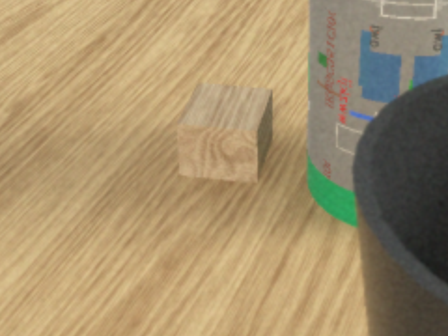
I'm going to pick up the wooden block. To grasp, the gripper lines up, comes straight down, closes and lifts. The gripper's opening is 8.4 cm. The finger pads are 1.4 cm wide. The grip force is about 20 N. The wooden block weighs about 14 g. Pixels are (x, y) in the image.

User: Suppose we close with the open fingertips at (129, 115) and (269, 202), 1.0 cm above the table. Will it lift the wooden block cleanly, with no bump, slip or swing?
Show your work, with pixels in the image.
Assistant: Way in: clear.
The fingers overlap it by 1.4 cm from their tips.
They meet a corner or a slope.
That's too steep for friction to hold.
Answer: No.
